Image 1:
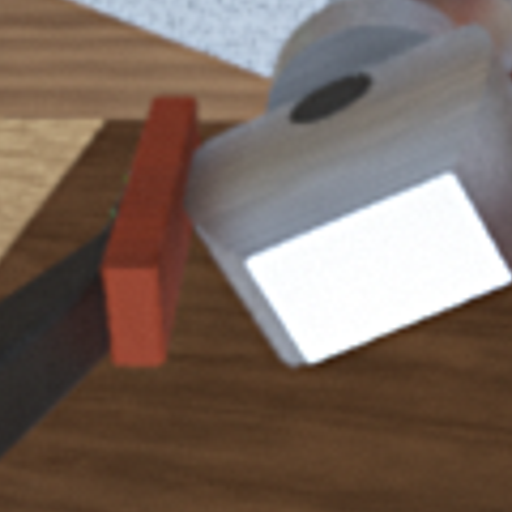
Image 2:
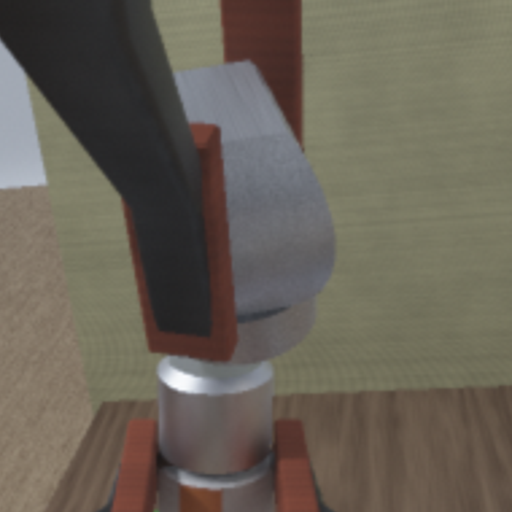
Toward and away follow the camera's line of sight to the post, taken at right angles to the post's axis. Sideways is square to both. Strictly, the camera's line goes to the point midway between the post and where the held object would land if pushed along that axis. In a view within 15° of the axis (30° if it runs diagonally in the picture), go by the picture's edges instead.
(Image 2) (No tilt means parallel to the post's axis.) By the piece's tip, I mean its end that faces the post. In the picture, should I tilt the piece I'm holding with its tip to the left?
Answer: Yes
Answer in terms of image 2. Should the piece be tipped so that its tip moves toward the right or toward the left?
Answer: Its tip should move toward the left.
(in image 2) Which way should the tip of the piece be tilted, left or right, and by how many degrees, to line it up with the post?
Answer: Left, 4 degrees
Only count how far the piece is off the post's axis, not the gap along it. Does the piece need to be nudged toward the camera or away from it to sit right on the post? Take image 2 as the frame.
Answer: Toward it
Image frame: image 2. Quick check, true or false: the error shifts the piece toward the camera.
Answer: False
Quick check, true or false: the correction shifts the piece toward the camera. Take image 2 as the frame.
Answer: True
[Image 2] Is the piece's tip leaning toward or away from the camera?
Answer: It's leaning away from the camera.
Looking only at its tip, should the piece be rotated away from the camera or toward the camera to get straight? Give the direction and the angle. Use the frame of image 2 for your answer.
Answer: Toward the camera, 19°
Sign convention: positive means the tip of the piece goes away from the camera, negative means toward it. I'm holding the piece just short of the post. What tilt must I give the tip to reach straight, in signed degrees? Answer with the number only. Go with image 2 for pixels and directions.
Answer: -19
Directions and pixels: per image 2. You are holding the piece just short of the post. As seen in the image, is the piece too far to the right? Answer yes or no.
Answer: Yes
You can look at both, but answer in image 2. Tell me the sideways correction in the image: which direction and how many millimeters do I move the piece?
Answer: Left, 3.7 mm
